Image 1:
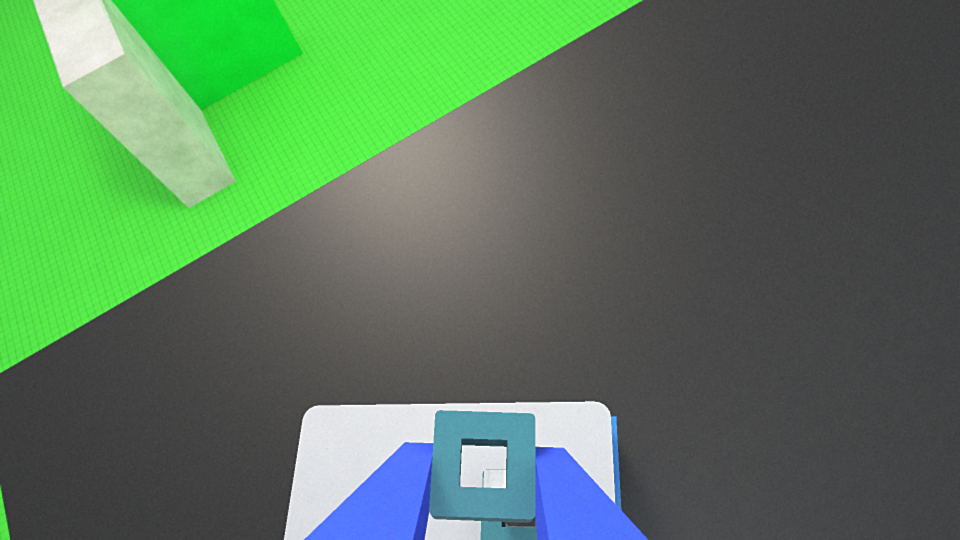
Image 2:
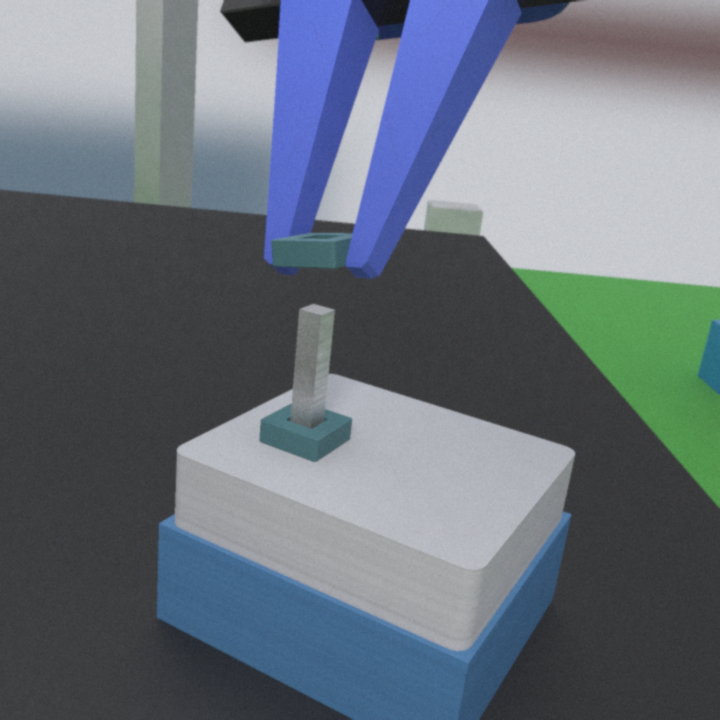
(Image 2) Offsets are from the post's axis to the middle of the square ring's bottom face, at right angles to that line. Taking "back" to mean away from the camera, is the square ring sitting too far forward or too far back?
too far forward

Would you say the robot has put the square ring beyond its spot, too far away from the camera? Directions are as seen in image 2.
No

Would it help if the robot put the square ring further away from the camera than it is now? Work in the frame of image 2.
Yes

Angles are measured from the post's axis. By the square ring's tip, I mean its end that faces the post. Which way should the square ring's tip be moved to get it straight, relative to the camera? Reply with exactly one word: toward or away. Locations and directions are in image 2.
away

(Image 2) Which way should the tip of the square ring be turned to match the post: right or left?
Left

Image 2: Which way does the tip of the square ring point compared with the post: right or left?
Right

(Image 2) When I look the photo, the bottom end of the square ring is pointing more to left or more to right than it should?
right
